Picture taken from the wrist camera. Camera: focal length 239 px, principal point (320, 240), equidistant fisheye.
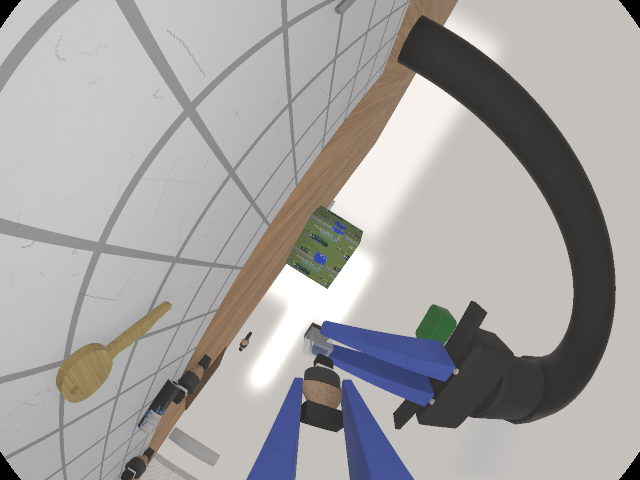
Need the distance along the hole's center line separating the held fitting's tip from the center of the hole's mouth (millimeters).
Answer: 12 mm

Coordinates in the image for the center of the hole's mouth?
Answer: (318, 351)

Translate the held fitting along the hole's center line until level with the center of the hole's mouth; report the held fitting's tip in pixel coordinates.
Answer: (322, 346)

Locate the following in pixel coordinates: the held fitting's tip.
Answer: (322, 358)

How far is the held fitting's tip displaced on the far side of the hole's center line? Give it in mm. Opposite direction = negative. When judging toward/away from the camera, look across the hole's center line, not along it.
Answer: -4

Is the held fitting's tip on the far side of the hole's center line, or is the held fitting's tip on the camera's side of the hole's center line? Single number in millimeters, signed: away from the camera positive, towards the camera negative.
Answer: -4

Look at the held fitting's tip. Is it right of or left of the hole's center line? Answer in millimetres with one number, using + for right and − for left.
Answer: +3

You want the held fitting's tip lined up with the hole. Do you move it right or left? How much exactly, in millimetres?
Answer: Left, 3 mm

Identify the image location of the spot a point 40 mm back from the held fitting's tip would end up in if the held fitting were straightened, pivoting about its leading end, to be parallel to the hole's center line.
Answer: (323, 408)

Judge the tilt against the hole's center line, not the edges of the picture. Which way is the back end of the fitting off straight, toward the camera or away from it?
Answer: Away from the camera, by 2.0°.

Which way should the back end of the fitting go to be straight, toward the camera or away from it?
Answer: Toward the camera, by 2.0°.

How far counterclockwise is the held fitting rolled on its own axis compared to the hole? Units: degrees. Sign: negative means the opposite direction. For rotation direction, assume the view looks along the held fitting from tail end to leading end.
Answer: -2.1

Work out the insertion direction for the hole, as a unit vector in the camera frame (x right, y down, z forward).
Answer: [-0.01, -0.23, 0.97]

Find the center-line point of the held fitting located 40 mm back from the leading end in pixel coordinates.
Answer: (322, 409)
